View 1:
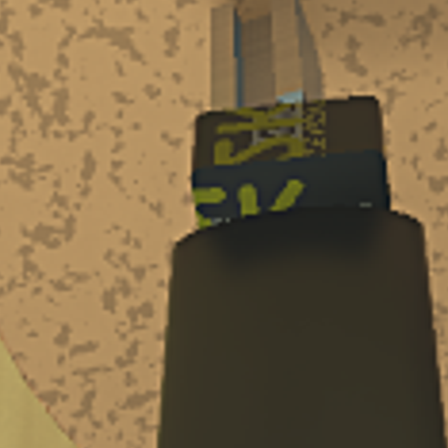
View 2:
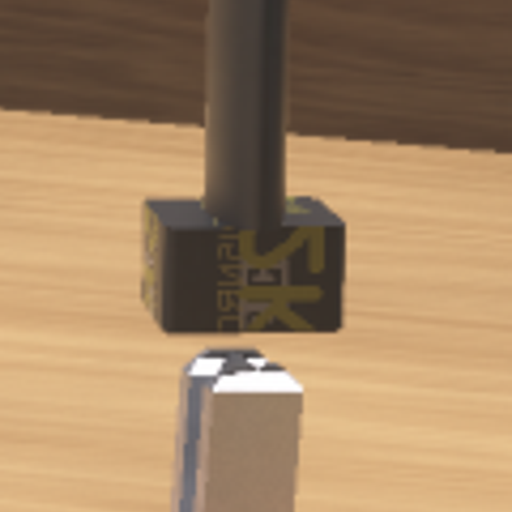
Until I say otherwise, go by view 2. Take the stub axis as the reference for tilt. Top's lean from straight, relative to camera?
2° away from the camera.

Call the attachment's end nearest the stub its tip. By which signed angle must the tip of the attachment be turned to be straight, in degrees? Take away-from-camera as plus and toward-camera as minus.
+2°

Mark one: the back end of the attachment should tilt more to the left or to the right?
right

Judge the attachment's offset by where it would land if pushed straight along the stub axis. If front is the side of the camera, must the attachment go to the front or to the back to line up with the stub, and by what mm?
To the back, 2 mm.
